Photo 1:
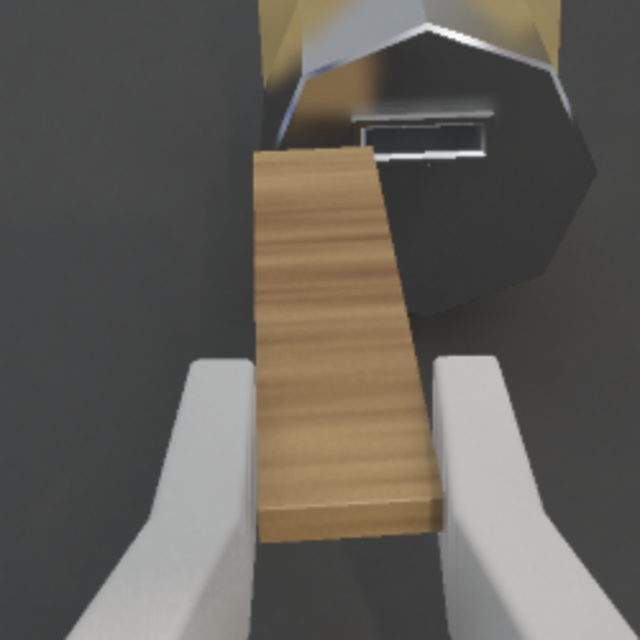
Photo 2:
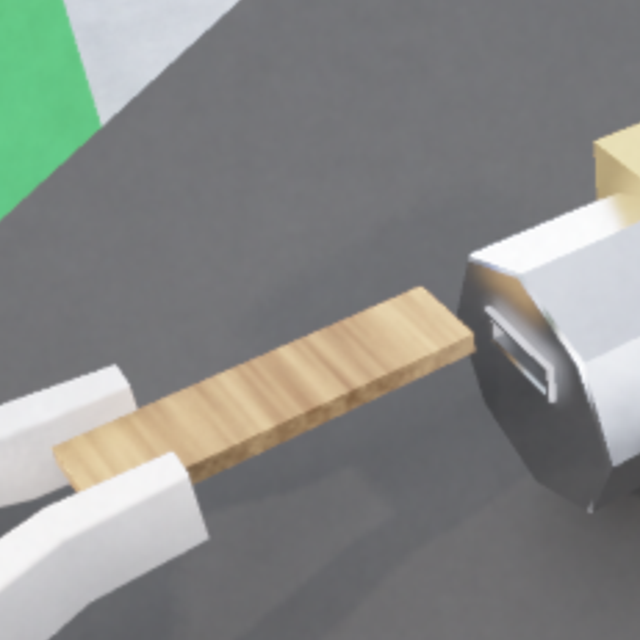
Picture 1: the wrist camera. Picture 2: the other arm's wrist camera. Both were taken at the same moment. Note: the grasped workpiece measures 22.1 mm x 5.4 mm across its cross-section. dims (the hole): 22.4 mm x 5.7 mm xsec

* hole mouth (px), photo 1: [423, 141]
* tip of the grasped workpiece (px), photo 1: [313, 161]
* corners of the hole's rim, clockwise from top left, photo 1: [364, 130], [482, 126], [481, 152], [365, 157]
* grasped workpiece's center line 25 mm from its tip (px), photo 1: [320, 233]
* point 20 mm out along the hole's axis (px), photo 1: [433, 197]
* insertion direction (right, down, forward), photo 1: [-0.01, -0.40, 0.92]
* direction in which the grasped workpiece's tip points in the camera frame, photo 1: [-0.06, -0.37, 0.93]
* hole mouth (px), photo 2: [516, 355]
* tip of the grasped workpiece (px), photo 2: [448, 318]
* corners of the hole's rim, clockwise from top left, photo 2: [489, 320], [542, 372], [543, 391], [491, 339]
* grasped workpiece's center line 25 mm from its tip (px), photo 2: [353, 360]
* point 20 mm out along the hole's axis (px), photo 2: [439, 391]
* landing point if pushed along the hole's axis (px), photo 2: [468, 309]
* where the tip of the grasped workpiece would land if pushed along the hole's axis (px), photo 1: [313, 146]
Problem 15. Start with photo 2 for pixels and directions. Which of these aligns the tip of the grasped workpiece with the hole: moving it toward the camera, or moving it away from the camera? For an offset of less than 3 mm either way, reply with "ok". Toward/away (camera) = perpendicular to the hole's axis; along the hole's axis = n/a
toward
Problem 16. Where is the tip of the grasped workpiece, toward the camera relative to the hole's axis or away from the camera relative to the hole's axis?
away
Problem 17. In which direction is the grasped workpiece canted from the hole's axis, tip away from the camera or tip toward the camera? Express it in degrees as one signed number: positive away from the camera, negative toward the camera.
3.1
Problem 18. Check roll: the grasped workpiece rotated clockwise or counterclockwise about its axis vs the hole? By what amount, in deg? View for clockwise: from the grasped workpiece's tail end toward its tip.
clockwise, 0.8 degrees
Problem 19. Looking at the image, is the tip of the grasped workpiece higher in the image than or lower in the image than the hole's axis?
higher
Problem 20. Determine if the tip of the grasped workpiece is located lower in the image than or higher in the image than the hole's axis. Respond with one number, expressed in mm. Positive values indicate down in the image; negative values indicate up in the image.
-14
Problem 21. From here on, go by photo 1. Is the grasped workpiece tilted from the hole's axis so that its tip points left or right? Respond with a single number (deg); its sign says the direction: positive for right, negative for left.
-2.8
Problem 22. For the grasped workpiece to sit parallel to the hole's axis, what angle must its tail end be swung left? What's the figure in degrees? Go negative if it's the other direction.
2.8
